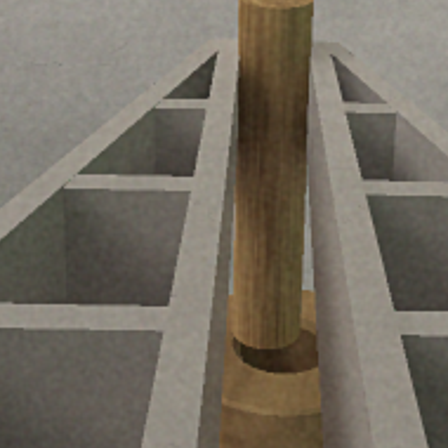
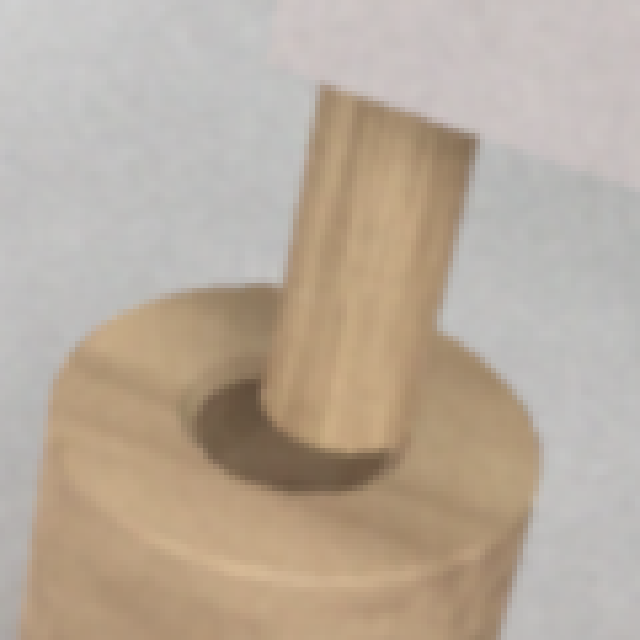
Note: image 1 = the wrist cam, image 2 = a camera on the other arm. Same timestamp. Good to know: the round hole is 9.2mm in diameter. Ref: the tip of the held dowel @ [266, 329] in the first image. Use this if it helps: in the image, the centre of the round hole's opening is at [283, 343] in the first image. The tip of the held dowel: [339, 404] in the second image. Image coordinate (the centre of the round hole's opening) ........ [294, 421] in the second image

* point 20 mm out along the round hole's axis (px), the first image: [289, 169]
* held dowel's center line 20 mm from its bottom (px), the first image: [271, 151]
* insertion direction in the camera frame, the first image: [-0.03, 0.96, 0.28]
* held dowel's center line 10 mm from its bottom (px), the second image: [376, 223]
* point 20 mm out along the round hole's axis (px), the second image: [366, 53]
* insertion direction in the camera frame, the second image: [-0.01, 0.74, 0.67]
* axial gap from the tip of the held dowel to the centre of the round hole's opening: 3 mm
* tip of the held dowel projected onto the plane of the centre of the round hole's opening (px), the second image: [329, 451]
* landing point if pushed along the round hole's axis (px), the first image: [265, 352]
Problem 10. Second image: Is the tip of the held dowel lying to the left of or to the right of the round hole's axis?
right
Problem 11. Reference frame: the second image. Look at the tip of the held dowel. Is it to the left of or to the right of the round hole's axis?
right
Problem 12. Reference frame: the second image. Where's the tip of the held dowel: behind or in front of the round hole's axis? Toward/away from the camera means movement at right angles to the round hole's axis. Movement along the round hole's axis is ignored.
in front
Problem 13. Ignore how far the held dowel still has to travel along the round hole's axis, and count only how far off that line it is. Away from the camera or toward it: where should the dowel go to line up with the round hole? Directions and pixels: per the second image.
Away from it
